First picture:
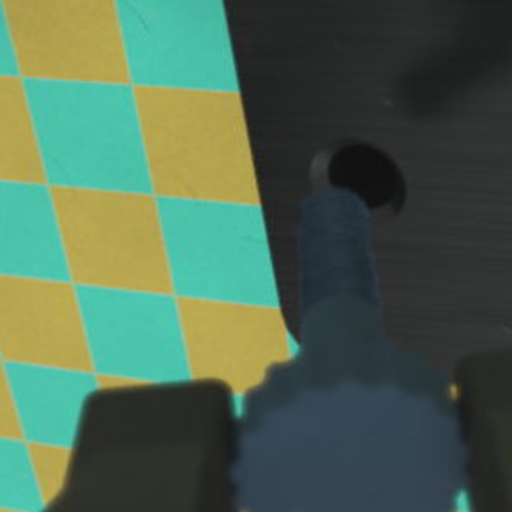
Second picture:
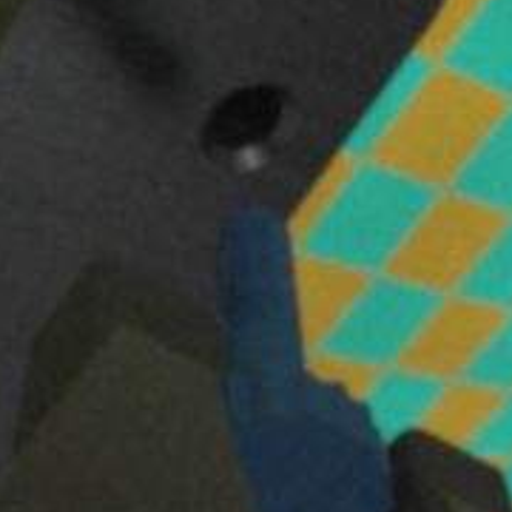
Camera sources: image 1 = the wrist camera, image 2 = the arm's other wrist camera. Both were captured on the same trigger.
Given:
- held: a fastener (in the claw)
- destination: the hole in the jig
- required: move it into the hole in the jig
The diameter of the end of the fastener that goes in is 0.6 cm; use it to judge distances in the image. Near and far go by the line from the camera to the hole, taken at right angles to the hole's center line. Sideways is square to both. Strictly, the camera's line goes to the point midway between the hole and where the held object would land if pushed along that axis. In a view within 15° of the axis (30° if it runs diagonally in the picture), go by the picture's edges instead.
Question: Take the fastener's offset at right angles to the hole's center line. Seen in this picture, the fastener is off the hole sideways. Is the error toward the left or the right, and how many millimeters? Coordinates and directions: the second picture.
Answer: Toward the left, 4 mm
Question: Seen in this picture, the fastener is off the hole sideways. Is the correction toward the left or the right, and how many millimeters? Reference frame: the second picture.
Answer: Toward the right, 4 mm
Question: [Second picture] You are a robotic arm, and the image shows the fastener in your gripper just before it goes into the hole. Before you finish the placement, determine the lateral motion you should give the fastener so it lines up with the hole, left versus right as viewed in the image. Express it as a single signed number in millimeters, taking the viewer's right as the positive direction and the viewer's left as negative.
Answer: +4 mm
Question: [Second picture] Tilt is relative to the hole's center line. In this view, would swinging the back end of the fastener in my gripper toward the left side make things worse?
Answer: Yes
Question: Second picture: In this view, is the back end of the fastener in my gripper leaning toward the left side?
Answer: Yes
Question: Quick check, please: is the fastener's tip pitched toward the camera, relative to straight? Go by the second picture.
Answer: No
